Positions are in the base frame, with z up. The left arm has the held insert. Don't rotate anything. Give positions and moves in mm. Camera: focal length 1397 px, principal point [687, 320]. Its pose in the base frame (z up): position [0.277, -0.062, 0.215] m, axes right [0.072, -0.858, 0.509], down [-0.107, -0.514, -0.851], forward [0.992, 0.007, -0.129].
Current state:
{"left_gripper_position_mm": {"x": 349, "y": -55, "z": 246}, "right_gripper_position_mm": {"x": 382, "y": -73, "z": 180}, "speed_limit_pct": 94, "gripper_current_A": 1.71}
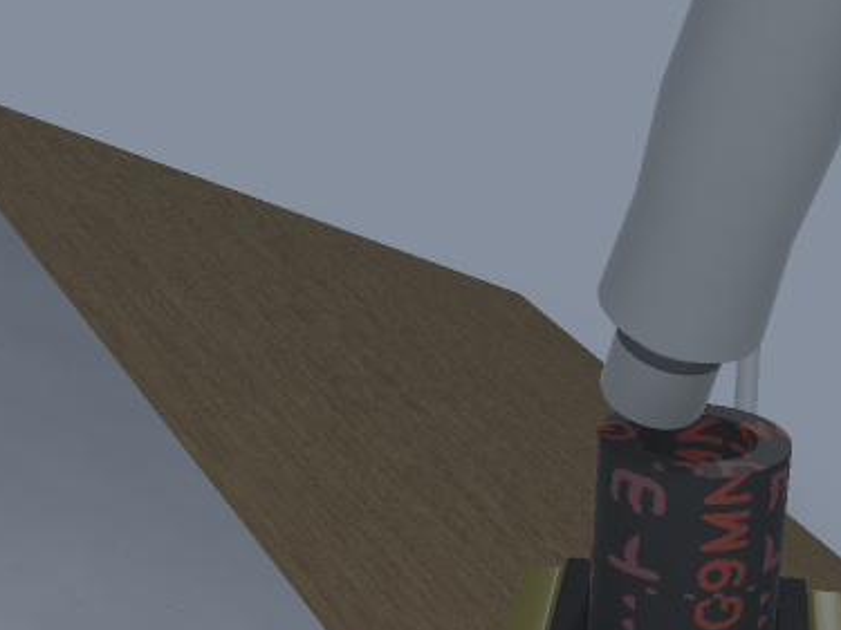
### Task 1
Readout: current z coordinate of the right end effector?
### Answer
180 mm
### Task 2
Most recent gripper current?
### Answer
1.71 A
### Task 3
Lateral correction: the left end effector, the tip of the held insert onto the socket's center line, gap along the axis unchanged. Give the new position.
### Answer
{"x": 347, "y": -58, "z": 247}
